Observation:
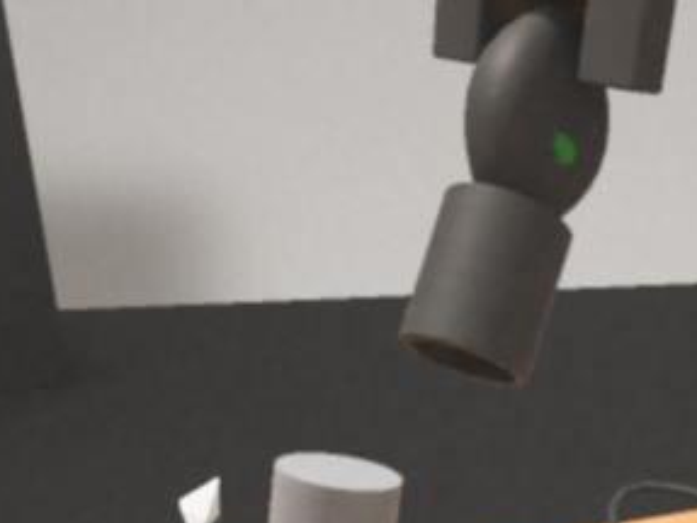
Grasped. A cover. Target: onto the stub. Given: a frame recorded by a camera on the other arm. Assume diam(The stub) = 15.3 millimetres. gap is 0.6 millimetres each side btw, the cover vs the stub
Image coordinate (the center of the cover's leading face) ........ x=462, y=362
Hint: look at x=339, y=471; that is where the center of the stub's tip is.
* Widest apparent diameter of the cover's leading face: 136 px
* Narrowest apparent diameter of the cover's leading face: 26 px
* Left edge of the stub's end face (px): x=276, y=460
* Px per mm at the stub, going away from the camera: 2.2
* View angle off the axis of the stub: 75°
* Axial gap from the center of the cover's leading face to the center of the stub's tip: 11.9 mm
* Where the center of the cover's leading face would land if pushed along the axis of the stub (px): x=450, y=440
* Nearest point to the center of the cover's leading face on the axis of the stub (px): x=351, y=374

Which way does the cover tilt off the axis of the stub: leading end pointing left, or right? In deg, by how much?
Left, 9°

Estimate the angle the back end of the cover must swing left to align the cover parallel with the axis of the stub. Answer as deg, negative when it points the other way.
9

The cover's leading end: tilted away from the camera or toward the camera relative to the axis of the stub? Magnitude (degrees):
Toward, 19°

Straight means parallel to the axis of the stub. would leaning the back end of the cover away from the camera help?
no

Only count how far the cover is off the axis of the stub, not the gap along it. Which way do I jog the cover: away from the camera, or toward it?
toward
